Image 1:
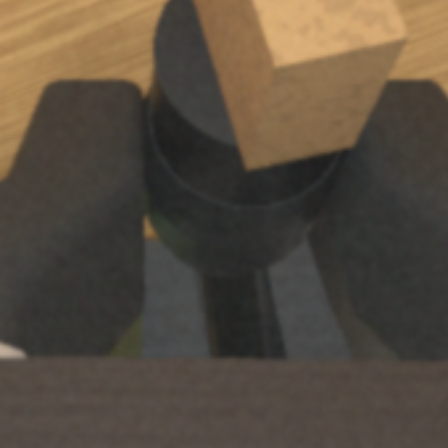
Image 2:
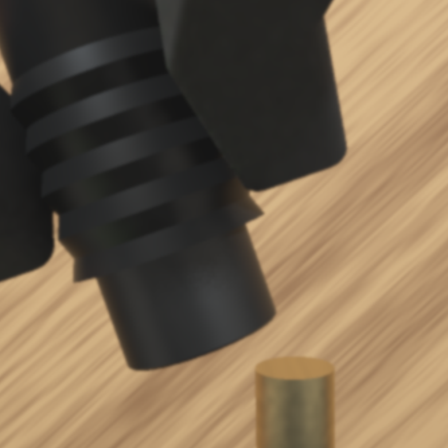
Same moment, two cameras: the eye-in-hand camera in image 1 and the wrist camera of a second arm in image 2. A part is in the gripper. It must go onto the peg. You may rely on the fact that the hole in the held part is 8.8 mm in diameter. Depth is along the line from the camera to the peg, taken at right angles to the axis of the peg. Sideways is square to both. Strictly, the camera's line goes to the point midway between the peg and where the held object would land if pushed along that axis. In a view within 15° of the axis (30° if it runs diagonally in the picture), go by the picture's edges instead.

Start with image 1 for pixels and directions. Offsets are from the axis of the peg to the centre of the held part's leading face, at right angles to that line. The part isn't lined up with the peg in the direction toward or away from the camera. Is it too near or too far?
Too near

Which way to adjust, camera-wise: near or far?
Far.

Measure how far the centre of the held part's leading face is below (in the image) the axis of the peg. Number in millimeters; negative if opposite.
+0.4

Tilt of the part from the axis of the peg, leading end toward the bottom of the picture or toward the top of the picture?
Down

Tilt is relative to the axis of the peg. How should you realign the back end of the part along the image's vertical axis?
Tilt it down

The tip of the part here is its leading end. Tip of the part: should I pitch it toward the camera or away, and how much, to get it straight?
Toward, 14.9°
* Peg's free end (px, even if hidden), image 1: (264, 176)
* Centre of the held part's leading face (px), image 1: (222, 214)
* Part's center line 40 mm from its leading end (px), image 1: (262, 51)
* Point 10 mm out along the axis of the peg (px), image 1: (302, 146)
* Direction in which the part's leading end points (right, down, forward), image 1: [0.04, 0.40, 0.92]
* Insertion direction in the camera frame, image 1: [-0.28, 0.39, 0.88]
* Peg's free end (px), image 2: (294, 367)
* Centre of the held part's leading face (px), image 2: (203, 340)
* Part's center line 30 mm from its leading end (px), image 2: (94, 36)
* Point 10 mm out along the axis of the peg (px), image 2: (293, 270)
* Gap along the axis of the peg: 4.5 mm
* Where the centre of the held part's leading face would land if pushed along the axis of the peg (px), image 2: (204, 386)
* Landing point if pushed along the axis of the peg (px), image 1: (207, 226)
